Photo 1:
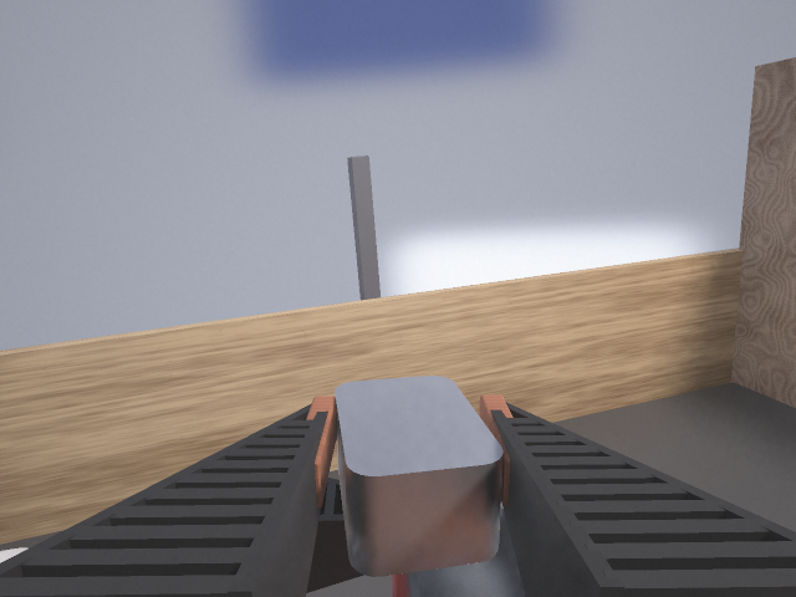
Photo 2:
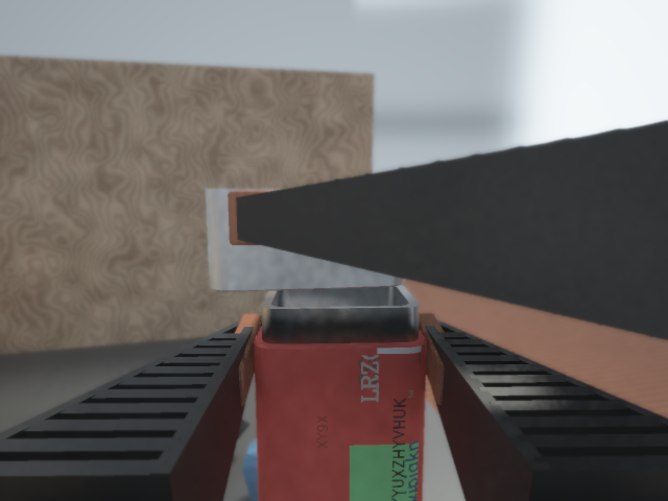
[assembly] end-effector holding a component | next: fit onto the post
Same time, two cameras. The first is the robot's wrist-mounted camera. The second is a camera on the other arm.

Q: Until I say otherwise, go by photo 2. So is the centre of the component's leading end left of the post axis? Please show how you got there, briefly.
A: Leading end at (306, 275), post at (339, 294)
Gap along the axis ≈ 8.7 mm
Pushed straight on, it lands at (306, 307)
Its miss has a component of 32.3 px left
Scale that way ≈ 3.48 px/mm
Offset = 32.3 / 3.48 = 9.3 mm
Answer: Yes
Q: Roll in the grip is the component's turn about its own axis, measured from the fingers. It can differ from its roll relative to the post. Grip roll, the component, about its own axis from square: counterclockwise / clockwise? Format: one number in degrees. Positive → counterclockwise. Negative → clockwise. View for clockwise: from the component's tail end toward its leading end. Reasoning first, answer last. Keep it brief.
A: Across its leading end, its midline runs from (215, 278) to (392, 273)
Square in the fingers, that would run from (218, 275) to (395, 276)
So it's rolled about 10° counterclockwise
Answer: +10
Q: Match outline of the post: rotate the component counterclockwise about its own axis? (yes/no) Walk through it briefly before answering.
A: Across its leading end, its midline runs from (215, 278) to (392, 273)
Matched to the post, that would run from (217, 276) to (394, 275)
So it's rolled about 6° counterclockwise
Answer: No
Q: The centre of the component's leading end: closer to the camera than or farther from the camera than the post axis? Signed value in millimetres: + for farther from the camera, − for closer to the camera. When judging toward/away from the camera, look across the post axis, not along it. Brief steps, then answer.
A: Photo 2: leading end at (306, 275), post at (339, 294)
Photo 1: leading end at (408, 500), post at (468, 553)
Let g be the gap along the axis, d the offset away from photo 2's camera, and s the offset to the right in photo 2
s ≈ -9.3 mm
In photo 2 it looks 5.1 mm out along the axis: 0.97 g + 0.24 d + 0.01 s = 5.1
In photo 1 it looks -15.1 mm across the axis (right is positive): 0.97 d + 0.22 s = -15.1
Solving: g = 8.7 mm, d = -13.5 mm
Answer: -13.5
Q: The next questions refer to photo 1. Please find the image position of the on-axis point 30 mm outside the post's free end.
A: (471, 440)
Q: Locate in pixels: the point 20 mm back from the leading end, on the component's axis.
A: (408, 428)
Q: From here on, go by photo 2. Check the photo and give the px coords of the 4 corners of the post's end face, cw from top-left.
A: (271, 284), (402, 283), (422, 307), (259, 309)
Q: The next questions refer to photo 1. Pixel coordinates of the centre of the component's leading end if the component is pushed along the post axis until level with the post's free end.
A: (408, 530)
